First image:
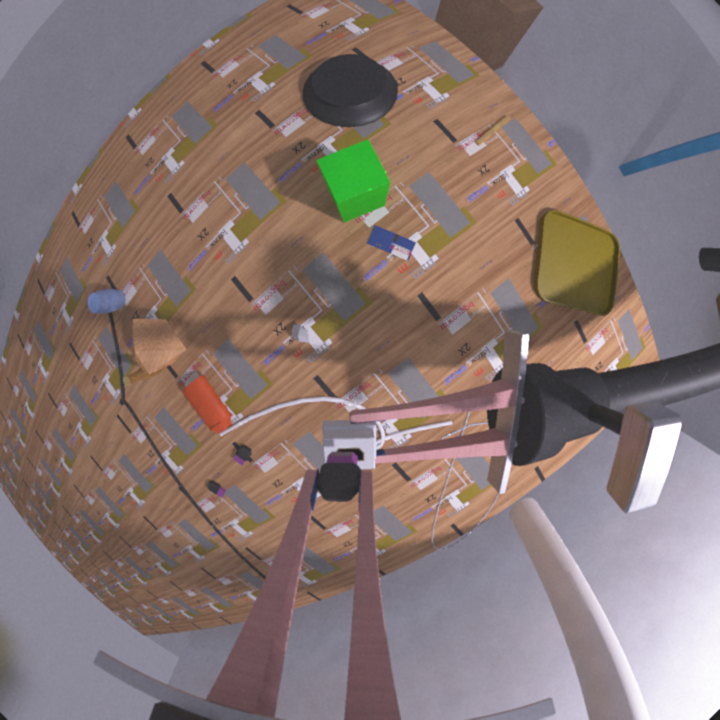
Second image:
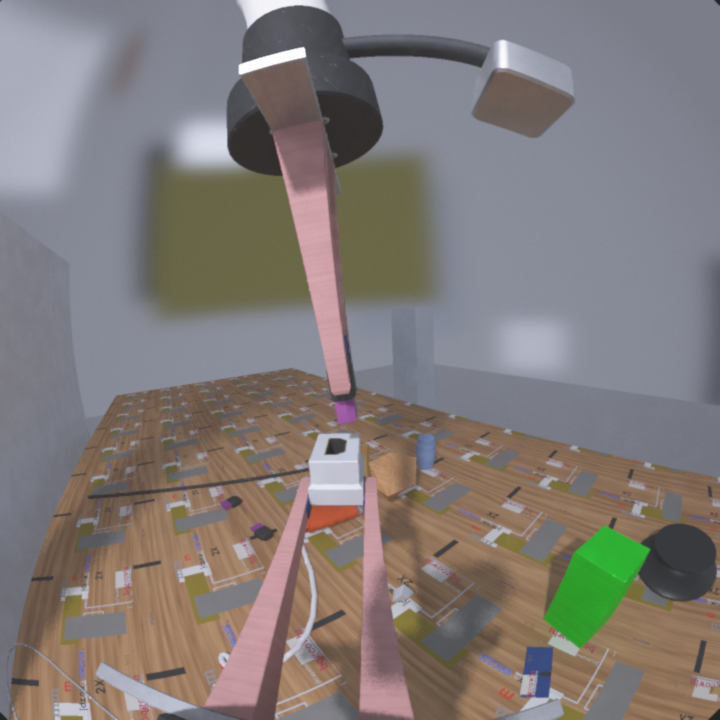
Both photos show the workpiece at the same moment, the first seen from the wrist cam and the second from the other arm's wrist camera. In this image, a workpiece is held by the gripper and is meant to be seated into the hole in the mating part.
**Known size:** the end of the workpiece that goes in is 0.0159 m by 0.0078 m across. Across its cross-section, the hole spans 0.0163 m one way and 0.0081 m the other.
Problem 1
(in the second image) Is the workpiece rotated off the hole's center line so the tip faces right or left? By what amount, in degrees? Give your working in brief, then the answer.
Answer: Tip at (348, 417)
10 mm back along its center line: (345, 396)
If it were straight, that would be at (347, 397)
The difference has a component of 2.5 px left
At about 2.23 px/mm, that's 2.5 / 2.23 = 1.1 mm
Its tail end leans asin(1.1 / 10) = 6° that way, so its tip points right
=> 6° right
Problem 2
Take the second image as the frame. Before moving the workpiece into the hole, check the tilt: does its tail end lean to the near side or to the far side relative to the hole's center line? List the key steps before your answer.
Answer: If it were straight, the workpiece would be seen about 69° from end-on
It's seen about 72° from end-on
Its tail end leans 72 - 69 = 3° to the far side, so its tip points to the near side
=> far side
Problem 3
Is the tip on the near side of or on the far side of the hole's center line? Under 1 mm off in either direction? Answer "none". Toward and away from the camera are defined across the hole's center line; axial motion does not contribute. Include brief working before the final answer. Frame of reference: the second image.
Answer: The second image: tip at (348, 417), hole at (336, 446)
The first image: tip at (342, 457), hole at (349, 454)
Let g be the gap along the axis, d the offset away from the second image's camera, and s the offset to the right in the second image
s ≈ 6.5 mm
In the second image it looks 12.5 mm out along the axis: 0.89 g + 0.45 d - 0.01 s = 12.5
In the first image it looks -3.5 mm across the axis (right is positive): -0.98 d - 0.18 s = -3.5
Solving: g = 12.9 mm, d = 2.4 mm
=> far side
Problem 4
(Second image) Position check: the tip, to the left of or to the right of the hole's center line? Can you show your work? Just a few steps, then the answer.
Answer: Tip at (348, 417), hole at (336, 446)
Gap along the axis ≈ 12.9 mm
Pushed straight in, it lands at (350, 443)
Its miss has a component of 14.0 px right
Scale that way ≈ 2.15 px/mm
Offset = 14.0 / 2.15 = 6.5 mm
=> right
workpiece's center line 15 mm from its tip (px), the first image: (339, 475)
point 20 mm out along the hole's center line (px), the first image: (348, 474)
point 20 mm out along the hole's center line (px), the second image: (333, 405)
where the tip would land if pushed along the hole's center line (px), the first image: (343, 445)
